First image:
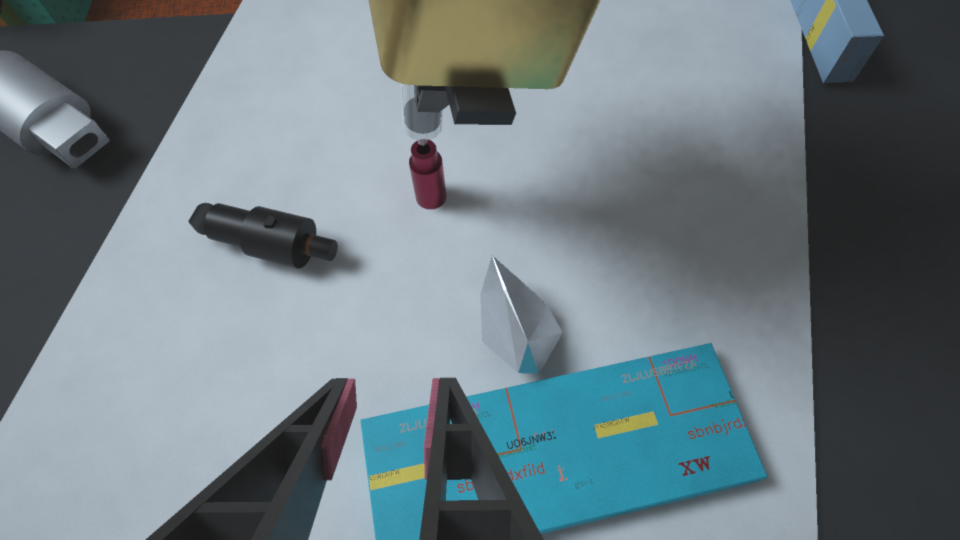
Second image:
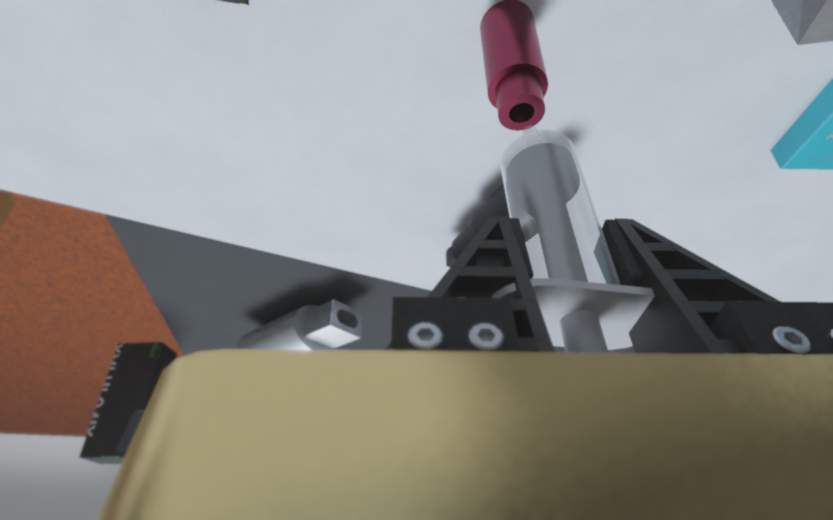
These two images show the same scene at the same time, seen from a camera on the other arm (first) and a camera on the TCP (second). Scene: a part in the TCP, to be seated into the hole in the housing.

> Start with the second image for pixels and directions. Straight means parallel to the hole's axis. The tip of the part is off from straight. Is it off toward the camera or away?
away
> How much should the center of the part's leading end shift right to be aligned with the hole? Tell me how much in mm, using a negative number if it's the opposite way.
-1
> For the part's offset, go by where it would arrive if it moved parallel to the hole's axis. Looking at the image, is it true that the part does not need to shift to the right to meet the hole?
Yes
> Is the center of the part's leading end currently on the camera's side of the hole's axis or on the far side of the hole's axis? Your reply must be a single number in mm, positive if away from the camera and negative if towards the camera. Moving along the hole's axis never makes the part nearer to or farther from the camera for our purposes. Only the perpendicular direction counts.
1
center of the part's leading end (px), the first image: [422, 142]
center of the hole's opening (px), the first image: [423, 149]
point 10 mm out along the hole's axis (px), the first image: [421, 134]
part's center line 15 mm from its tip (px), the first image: [422, 119]
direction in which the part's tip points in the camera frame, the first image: [-0.09, 0.48, 0.87]
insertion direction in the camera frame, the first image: [0.02, 0.47, 0.88]
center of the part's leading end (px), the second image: [529, 131]
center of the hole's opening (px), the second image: [521, 113]
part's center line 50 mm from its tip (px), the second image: [572, 296]
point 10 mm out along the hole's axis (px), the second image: [526, 140]
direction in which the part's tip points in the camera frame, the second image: [-0.02, -0.78, 0.63]
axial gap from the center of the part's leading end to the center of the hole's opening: 6 mm
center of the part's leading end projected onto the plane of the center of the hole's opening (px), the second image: [526, 113]
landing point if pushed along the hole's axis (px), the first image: [423, 151]
